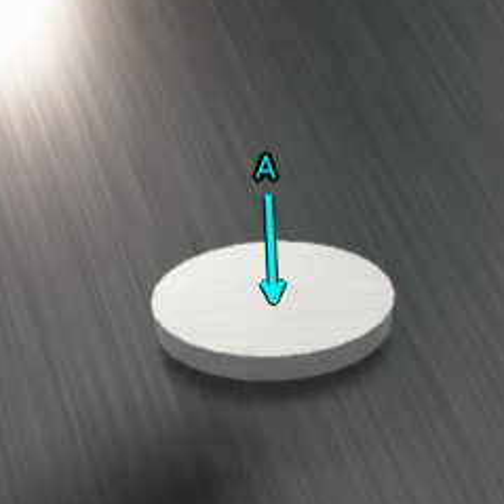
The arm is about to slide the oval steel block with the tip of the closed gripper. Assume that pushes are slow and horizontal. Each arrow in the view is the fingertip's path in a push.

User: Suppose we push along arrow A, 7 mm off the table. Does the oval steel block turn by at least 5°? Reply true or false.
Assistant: false
